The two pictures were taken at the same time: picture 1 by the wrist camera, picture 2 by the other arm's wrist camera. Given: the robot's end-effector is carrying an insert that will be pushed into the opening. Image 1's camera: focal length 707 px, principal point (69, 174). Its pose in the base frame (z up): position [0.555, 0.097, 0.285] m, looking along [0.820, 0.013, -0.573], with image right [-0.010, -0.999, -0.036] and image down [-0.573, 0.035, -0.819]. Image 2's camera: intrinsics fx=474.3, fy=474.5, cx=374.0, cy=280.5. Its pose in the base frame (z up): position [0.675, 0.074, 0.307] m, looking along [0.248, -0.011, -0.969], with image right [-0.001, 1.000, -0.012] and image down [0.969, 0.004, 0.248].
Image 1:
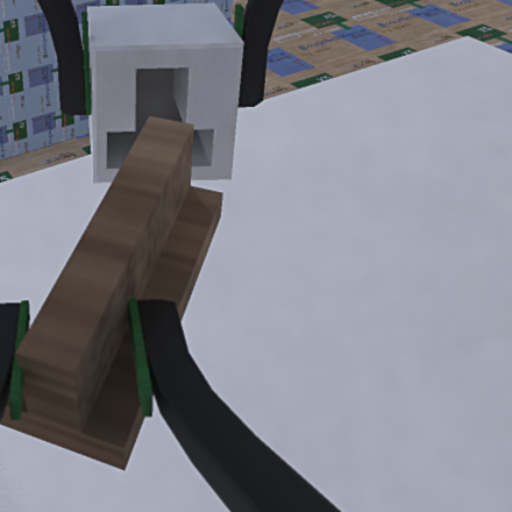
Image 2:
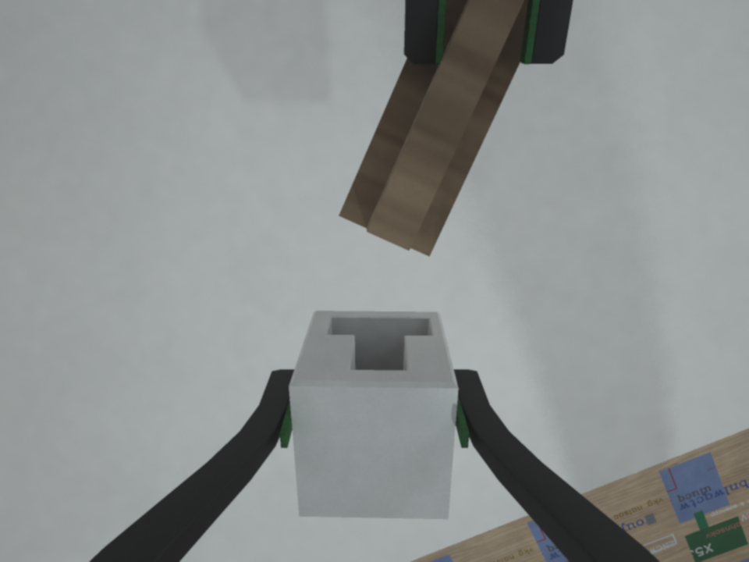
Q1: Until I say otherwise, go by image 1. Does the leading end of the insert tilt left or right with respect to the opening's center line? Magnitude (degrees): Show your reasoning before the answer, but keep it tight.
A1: Leading end at (170, 164)
50 mm back along its center line: (91, 324)
If it were straight, that would be at (207, 293)
The difference has a component of 122.8 px left
At about 5.45 px/mm, that's 122.8 / 5.45 = 22.5 mm
Its tail end leans asin(22.5 / 50) = 27° that way, so its leading end points right
Answer: 27° right

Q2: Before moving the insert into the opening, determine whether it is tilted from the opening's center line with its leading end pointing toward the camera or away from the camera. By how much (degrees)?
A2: 6° toward

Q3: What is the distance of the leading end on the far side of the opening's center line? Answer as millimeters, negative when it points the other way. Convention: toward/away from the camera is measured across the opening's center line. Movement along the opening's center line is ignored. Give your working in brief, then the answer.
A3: Image 1: leading end at (170, 164), opening at (161, 120)
Image 2: leading end at (385, 237), opening at (379, 340)
Let g be the gap along the axis, d the offset away from image 1's camera, and s the offset to the right in image 1
s ≈ -1.0 mm
In image 1 it looks 10.7 mm out along the axis: 0.42 g + 0.91 d + 0.01 s = 10.7
In image 2 it looks 25.6 mm out along the axis: 0.88 g + 0.46 d - 0.13 s = 25.6
Solving: g = 30.0 mm, d = -2.1 mm
Answer: -2.1
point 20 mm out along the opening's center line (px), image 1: (170, 151)
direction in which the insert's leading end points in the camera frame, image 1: [0.39, -0.62, 0.68]
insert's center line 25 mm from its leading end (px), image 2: (427, 144)
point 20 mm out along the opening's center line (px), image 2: (379, 272)
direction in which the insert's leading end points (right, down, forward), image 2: [-0.41, 0.90, 0.13]
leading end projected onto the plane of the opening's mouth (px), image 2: (384, 342)
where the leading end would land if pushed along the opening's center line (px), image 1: (156, 115)

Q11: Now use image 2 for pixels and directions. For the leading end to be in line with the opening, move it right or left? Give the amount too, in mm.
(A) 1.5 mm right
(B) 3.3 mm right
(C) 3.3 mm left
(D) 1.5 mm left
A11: D

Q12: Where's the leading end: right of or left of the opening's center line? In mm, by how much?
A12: 1.5 mm right
